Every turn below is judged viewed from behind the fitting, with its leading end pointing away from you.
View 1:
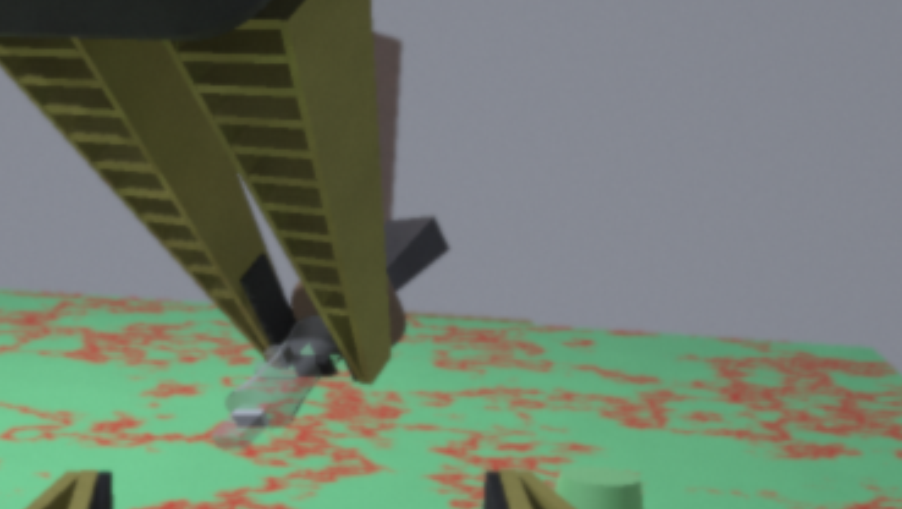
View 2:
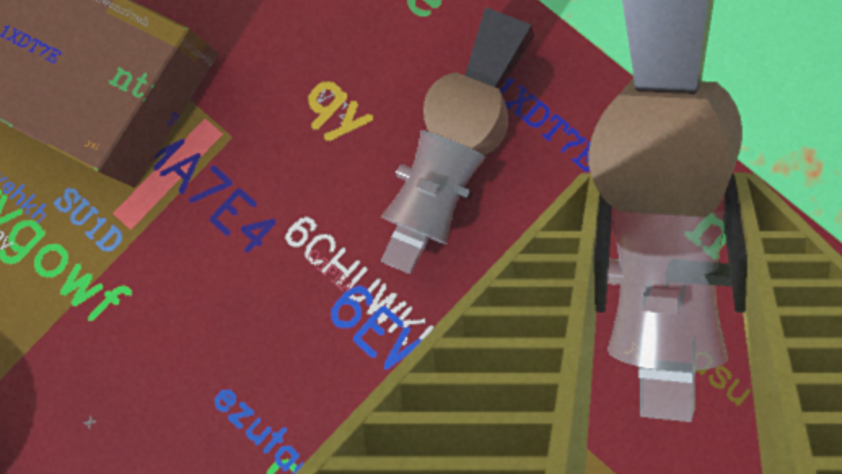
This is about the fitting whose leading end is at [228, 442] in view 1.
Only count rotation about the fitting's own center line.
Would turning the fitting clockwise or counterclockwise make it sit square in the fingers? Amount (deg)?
11 degrees counterclockwise
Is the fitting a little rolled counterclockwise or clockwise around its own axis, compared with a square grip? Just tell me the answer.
clockwise
